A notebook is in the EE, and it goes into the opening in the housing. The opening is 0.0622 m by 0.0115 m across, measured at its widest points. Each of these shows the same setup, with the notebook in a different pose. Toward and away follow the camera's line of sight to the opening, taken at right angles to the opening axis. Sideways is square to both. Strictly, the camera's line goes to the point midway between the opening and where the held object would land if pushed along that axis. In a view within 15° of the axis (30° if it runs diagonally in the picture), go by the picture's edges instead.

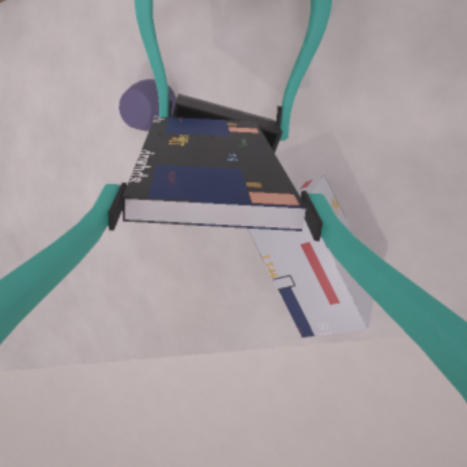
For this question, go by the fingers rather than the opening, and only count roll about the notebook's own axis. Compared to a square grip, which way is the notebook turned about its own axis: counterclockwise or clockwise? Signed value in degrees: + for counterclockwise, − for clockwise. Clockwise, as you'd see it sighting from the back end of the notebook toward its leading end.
-1
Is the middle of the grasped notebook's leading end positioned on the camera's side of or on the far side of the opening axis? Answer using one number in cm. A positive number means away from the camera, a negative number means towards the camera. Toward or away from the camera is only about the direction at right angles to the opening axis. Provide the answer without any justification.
-0.5
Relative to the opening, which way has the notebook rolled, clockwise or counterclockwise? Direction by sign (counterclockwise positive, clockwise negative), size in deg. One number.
13
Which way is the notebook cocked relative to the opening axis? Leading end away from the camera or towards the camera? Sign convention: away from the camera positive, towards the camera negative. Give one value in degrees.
1
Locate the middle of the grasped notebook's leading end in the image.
[204, 126]
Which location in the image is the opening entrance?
[225, 130]

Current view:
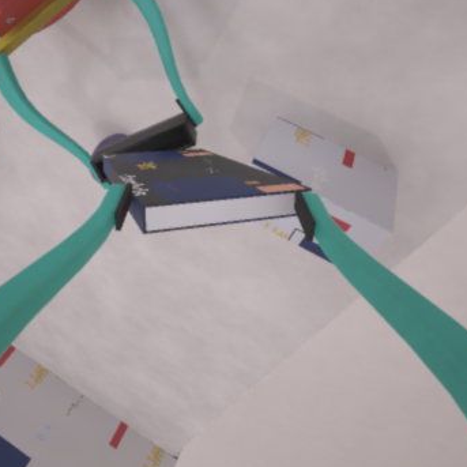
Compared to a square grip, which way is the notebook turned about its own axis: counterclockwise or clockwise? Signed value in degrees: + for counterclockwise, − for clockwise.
3
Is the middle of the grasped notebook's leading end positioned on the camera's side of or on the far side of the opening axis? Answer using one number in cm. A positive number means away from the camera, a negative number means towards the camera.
-0.5
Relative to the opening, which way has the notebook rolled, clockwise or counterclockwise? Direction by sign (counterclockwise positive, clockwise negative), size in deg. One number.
-25
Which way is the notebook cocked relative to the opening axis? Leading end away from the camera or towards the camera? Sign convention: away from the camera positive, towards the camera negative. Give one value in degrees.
19
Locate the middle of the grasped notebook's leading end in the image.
[154, 159]
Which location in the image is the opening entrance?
[141, 154]

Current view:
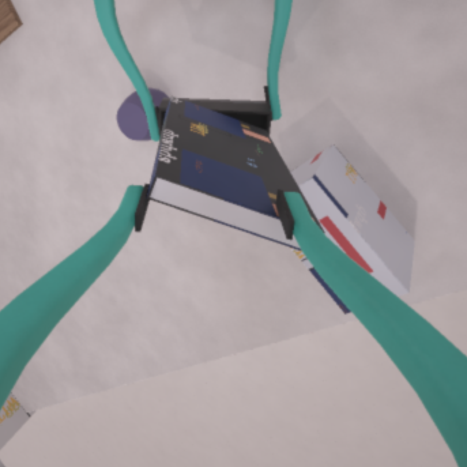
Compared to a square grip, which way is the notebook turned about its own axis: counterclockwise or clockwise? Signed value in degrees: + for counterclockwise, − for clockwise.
-19
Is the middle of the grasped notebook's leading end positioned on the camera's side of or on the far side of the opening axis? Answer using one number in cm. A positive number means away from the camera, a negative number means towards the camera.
-0.2
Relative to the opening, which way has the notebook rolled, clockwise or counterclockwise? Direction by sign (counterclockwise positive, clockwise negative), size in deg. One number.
-19
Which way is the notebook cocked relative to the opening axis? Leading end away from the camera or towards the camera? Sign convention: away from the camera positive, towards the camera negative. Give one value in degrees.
0
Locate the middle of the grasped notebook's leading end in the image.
[216, 120]
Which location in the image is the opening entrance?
[214, 123]

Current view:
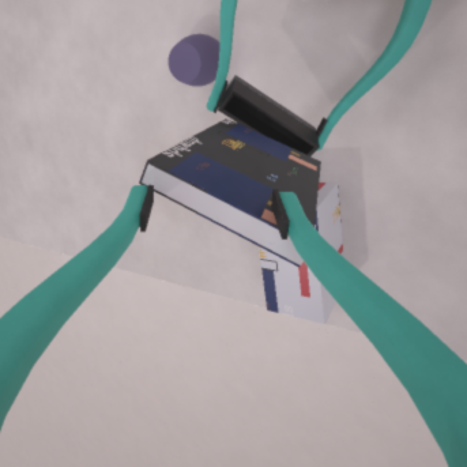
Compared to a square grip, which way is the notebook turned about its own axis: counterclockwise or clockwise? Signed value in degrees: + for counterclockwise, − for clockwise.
-20
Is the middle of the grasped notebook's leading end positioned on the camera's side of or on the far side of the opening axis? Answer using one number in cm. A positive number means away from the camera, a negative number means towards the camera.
0.0
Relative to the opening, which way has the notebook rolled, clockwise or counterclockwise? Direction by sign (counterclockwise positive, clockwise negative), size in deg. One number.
14
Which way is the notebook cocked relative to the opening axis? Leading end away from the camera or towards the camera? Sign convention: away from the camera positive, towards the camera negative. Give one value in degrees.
19
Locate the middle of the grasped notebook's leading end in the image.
[269, 146]
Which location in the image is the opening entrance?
[269, 129]

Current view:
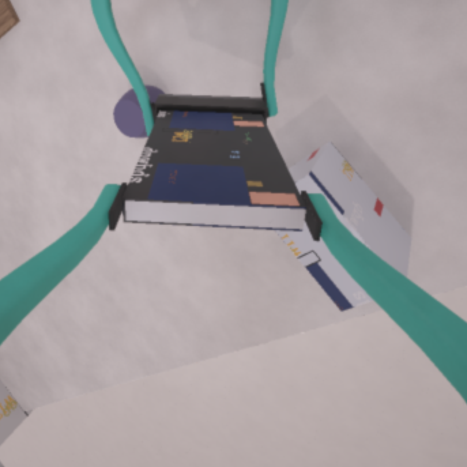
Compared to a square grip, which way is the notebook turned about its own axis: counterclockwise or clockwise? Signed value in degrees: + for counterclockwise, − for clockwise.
0
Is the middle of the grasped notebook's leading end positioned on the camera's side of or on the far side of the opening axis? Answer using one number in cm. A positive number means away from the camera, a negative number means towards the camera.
0.0
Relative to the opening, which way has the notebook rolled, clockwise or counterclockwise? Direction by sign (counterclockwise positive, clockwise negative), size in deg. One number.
0
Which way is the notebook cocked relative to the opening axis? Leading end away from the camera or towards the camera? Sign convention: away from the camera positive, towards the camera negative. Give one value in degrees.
0
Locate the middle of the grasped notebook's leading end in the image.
[210, 120]
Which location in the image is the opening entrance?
[210, 119]

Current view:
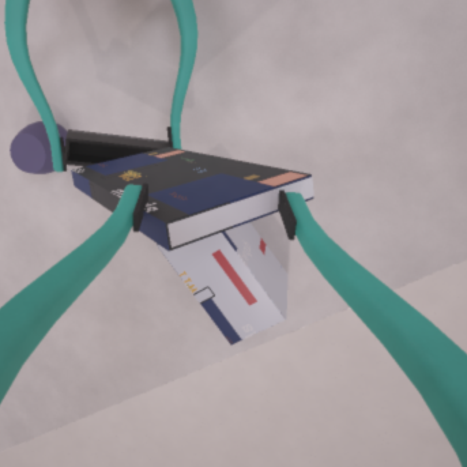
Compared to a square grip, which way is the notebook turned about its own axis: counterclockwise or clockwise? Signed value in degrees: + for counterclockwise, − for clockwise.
12
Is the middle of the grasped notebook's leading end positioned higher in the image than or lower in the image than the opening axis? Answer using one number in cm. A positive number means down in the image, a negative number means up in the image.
0.0
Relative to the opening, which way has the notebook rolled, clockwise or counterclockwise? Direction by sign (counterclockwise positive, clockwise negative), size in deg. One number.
16
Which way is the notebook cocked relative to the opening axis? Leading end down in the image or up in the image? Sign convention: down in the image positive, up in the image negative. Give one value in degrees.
7
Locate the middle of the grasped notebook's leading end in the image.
[123, 165]
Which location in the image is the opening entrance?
[120, 157]

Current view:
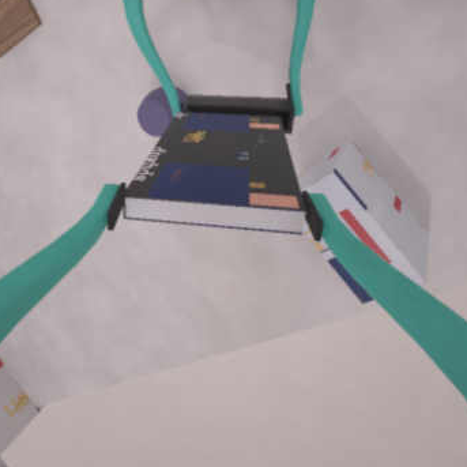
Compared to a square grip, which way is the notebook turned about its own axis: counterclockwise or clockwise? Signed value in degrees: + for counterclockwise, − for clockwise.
1
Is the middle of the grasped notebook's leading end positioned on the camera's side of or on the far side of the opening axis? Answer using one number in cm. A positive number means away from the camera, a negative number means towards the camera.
-0.4
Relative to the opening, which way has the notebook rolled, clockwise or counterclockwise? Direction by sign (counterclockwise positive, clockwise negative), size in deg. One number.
1
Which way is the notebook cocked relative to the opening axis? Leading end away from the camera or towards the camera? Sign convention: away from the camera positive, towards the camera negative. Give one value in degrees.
2
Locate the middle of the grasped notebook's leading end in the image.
[227, 122]
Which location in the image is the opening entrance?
[239, 119]
